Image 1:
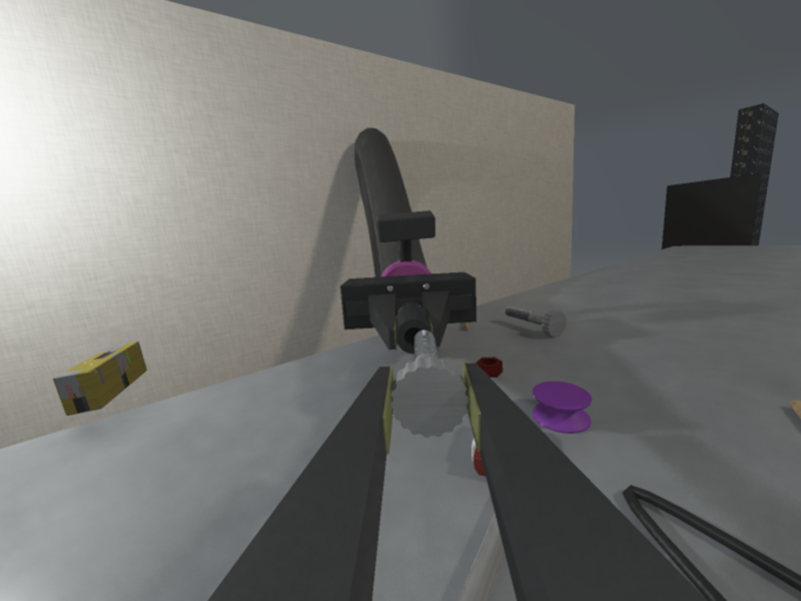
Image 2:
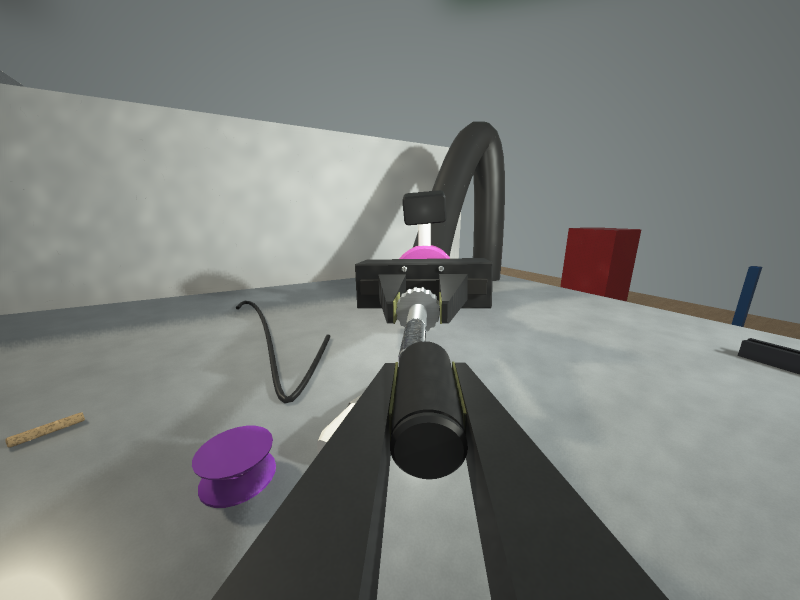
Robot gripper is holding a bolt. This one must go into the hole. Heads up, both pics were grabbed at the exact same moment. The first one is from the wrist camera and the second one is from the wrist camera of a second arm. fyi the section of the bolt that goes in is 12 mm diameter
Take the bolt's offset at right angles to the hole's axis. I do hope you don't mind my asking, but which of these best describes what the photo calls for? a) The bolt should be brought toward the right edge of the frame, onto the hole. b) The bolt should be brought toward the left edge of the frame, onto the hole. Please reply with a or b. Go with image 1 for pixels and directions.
b

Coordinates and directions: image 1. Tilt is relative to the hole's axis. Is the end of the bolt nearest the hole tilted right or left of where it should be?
right

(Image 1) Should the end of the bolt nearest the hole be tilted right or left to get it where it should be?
left
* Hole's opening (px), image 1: [414, 336]
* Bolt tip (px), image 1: [424, 339]
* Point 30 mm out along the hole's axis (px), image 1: [416, 355]
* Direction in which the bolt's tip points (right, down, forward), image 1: [0.03, -0.19, 0.98]
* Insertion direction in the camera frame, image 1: [-0.02, -0.19, 0.98]
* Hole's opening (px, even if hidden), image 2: [424, 364]
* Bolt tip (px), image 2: [411, 359]
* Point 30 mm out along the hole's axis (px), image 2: [423, 336]
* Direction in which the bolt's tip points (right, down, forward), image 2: [-0.09, 0.29, -0.95]
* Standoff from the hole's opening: 4.9 mm
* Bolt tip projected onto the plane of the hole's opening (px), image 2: [410, 365]
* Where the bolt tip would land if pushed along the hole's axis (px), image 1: [423, 336]
